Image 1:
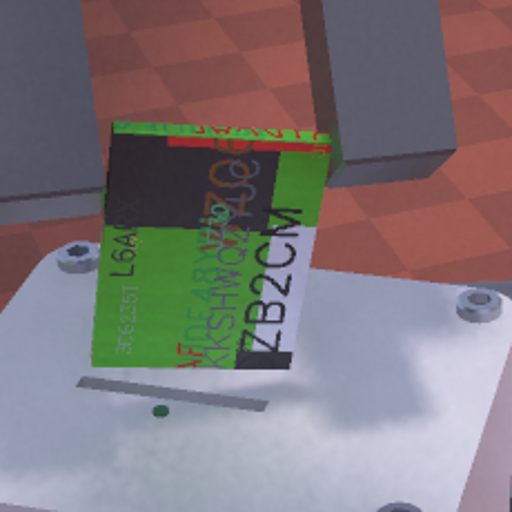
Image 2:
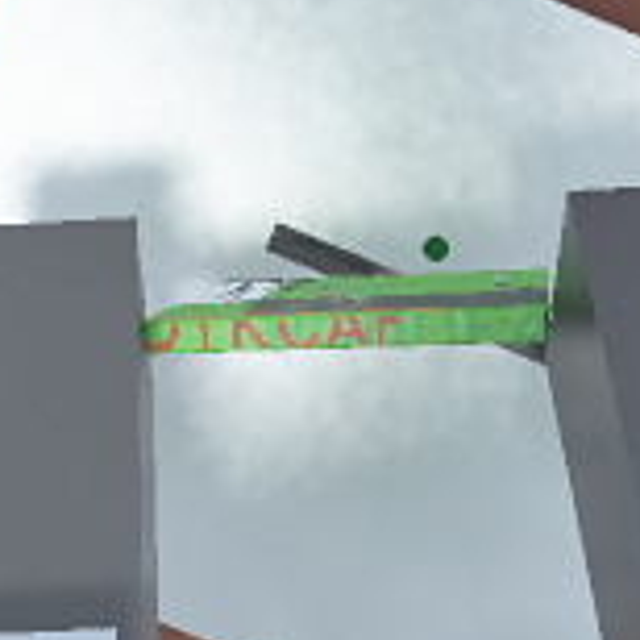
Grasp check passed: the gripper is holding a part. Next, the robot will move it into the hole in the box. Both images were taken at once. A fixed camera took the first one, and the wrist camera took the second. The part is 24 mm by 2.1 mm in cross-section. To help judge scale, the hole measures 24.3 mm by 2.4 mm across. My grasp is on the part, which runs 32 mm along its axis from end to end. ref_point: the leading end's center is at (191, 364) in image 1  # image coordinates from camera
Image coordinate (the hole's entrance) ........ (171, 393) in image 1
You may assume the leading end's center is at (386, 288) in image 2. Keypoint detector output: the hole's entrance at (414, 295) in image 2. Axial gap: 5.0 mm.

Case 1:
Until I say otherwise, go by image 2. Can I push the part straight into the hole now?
No. Tilt the part's rear end 10.6° to the right and 4.2° toward the bottom of the picture, pivoting on its leading end. Roll it 26.0° clockwise, as seen from its rear end. Shift the part 3 mm to the right and 1 mm toward the bottom of the picture. Then slide it straight in.
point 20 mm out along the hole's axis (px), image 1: (156, 252)
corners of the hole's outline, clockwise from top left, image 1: (82, 376), (269, 401), (263, 412), (75, 386)
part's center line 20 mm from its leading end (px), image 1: (210, 224)
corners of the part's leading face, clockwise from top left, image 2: (228, 280), (548, 268), (549, 296), (230, 308)
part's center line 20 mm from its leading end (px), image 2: (360, 312)
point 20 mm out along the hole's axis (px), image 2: (448, 341)
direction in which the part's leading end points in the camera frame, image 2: [0.20, -0.12, 0.97]
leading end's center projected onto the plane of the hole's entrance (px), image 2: (380, 278)
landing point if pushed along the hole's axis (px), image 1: (194, 397)
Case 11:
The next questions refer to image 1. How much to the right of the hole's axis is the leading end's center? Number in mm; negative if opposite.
3
